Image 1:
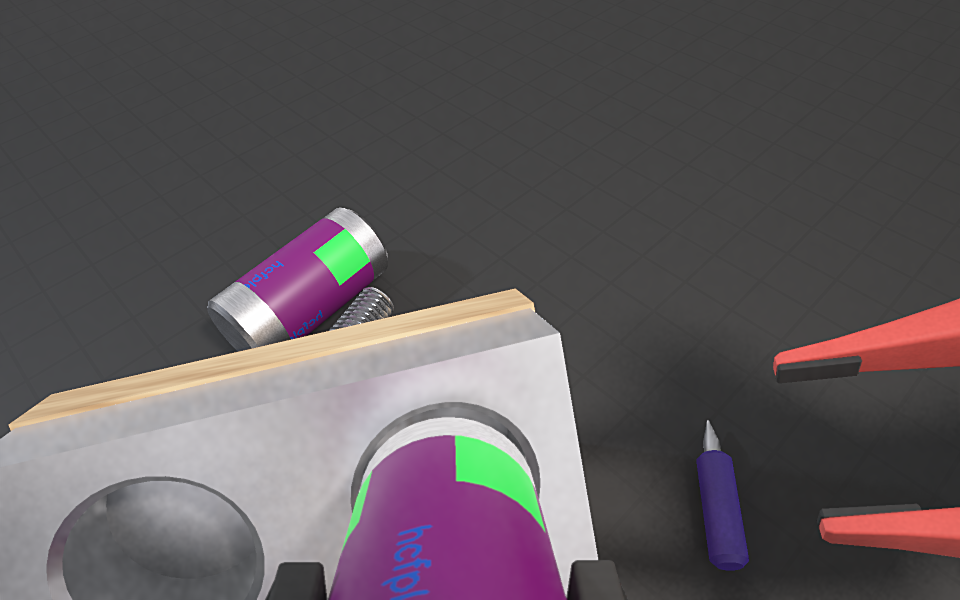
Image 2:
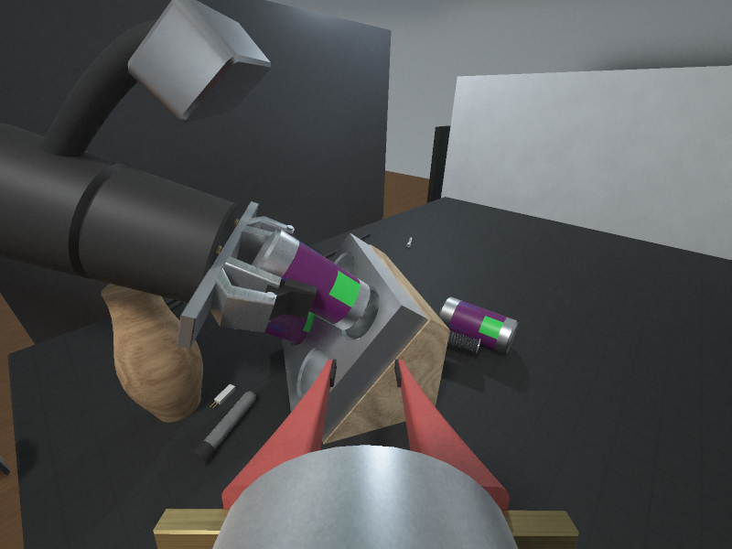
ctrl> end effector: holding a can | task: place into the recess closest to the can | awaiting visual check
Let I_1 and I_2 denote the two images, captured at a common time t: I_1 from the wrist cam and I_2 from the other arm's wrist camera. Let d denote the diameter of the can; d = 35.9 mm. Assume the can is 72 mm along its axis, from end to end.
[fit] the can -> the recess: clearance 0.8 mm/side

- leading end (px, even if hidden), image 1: x=448, y=495
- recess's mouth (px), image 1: x=448, y=492
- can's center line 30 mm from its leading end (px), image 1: x=447, y=587
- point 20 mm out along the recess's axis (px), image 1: x=461, y=545
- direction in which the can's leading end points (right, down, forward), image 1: [-0.05, -0.19, 0.98]
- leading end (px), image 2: x=355, y=307
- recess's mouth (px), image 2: x=359, y=312
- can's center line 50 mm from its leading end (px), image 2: x=294, y=271
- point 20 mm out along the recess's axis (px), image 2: x=336, y=301
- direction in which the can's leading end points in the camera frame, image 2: [0.76, 0.50, 0.41]
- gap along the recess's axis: 5.1 mm
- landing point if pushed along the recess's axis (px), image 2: x=360, y=310
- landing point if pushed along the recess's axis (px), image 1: x=445, y=483
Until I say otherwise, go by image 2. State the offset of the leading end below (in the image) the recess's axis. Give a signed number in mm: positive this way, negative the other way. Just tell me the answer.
-2.2
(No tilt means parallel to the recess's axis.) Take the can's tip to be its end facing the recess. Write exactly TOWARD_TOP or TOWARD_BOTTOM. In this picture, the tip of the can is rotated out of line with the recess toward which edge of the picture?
TOWARD_BOTTOM
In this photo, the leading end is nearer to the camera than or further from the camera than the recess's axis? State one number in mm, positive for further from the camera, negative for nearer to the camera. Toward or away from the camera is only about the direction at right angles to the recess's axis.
-0.7
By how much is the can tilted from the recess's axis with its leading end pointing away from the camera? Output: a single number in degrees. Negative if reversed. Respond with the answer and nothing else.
-6
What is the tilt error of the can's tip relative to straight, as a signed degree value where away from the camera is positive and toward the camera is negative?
-6°
